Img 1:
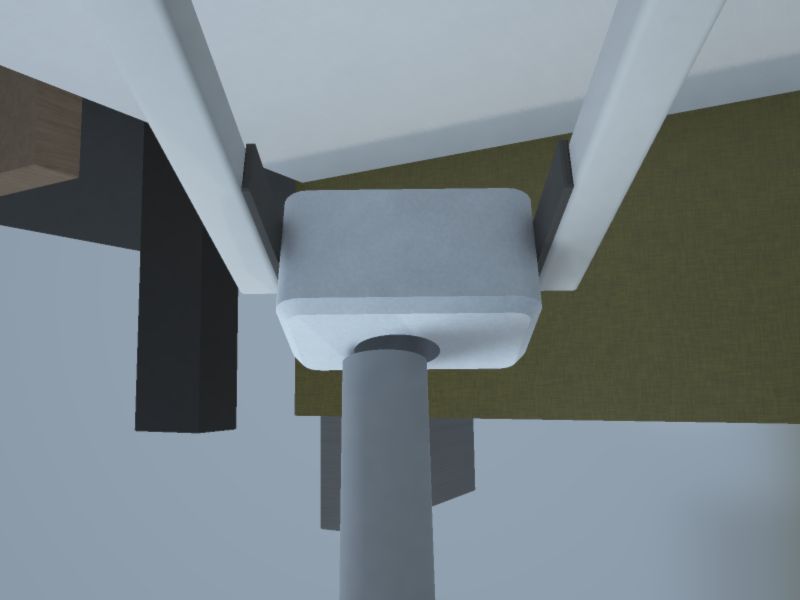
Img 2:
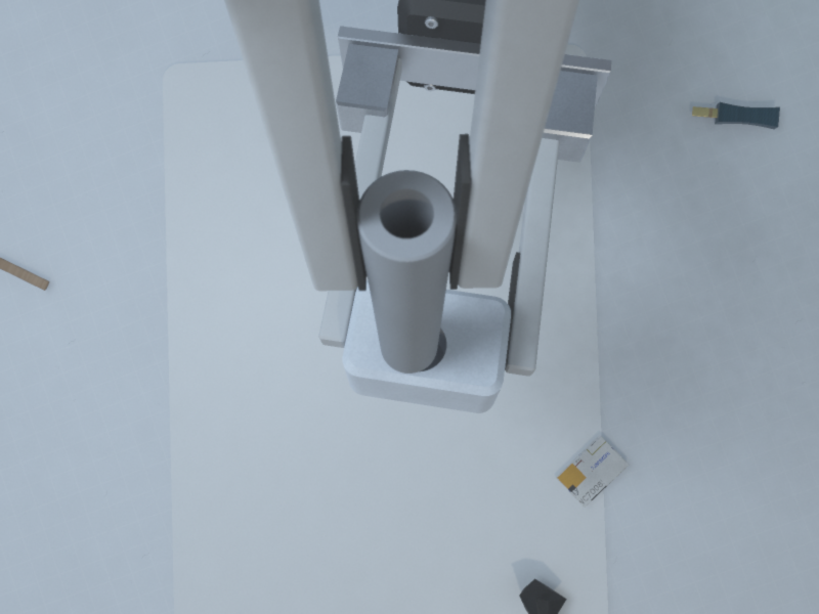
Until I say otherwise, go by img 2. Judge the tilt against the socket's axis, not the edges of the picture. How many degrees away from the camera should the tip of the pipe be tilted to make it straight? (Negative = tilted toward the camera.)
-4°

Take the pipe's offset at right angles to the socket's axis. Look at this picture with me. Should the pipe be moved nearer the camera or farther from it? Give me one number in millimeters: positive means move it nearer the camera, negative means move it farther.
-1.1 mm

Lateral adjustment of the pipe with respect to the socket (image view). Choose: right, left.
Right
